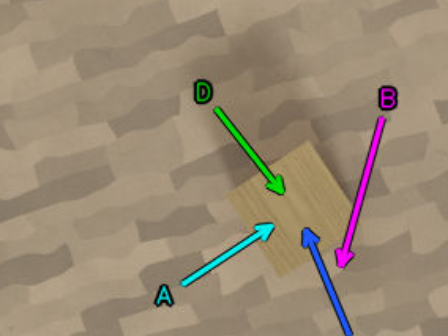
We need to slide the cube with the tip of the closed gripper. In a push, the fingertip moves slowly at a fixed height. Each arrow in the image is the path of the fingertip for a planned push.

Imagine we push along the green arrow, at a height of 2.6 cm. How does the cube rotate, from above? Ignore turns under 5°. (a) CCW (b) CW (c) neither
c

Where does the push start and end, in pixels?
From (217, 109) to (281, 191)
